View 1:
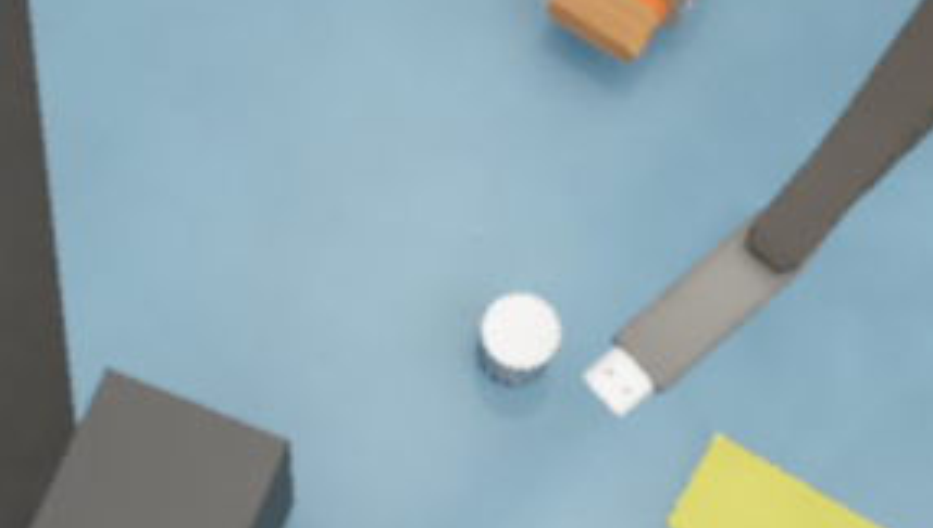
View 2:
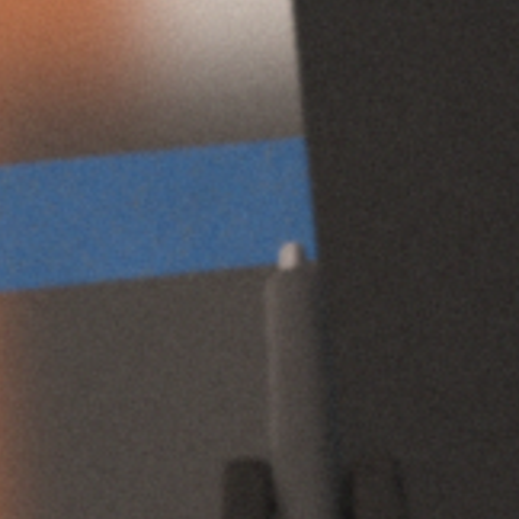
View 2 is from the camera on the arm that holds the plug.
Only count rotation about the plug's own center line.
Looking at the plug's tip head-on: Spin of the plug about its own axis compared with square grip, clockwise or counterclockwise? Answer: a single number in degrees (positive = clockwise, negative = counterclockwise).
4

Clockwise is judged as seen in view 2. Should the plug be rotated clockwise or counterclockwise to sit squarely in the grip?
clockwise
